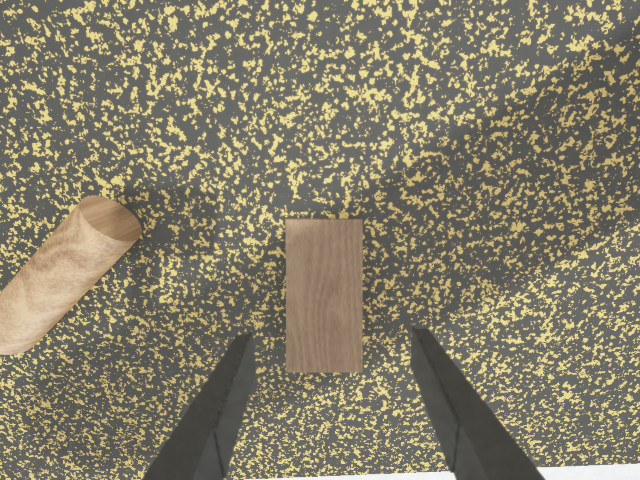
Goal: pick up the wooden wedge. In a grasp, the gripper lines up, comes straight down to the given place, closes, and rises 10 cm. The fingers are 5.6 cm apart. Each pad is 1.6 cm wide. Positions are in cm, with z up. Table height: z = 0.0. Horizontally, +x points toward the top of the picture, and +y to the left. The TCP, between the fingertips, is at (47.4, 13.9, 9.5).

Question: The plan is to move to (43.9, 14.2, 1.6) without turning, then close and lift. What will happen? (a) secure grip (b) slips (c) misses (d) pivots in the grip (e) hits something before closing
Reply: a
